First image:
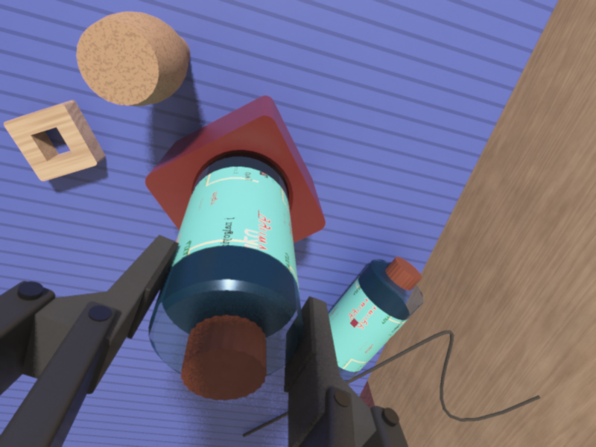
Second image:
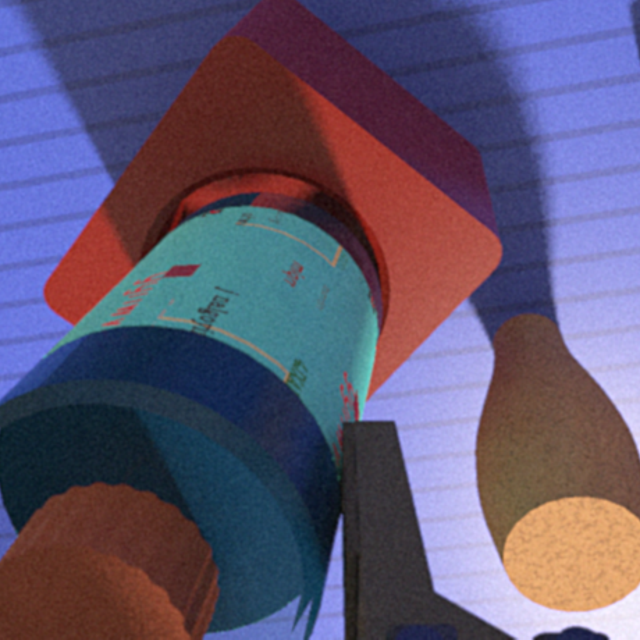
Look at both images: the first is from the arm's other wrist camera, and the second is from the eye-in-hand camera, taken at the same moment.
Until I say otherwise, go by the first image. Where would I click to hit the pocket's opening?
(242, 198)
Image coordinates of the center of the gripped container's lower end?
(241, 198)
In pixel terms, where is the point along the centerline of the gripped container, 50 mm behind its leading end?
(235, 258)
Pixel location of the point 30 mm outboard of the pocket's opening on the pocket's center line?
(239, 225)
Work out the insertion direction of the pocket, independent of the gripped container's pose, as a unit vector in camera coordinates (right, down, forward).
[-0.08, -0.46, 0.88]
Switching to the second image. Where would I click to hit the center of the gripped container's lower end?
(267, 302)
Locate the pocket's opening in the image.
(263, 289)
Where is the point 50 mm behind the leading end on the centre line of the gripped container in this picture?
(207, 411)
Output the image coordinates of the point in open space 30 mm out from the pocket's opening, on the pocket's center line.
(239, 357)
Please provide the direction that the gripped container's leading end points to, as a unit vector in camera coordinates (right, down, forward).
[0.13, -0.35, 0.93]
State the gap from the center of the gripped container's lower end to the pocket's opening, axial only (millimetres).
3.4 mm
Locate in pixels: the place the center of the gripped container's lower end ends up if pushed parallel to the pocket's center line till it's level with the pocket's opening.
(269, 296)
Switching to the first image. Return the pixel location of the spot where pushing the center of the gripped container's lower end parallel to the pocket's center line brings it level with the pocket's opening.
(241, 195)
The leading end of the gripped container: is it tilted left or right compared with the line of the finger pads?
Left
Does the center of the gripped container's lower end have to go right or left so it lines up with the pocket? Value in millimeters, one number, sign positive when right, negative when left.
0.9
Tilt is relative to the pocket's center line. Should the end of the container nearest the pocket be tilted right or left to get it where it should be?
right
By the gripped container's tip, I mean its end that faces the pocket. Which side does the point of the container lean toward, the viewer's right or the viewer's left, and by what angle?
The viewer's left, 1.5°
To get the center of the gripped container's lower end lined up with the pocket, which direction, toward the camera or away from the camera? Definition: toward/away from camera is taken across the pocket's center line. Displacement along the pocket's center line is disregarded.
Away
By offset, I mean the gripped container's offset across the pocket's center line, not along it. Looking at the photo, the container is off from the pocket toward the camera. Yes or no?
Yes
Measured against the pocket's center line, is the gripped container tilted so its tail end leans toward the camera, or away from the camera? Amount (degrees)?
Away, 5.4°
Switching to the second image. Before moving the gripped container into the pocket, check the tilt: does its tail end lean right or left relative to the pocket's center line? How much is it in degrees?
Left, 4.2°
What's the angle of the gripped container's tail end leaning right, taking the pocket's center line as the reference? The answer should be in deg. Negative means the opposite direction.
-4.2
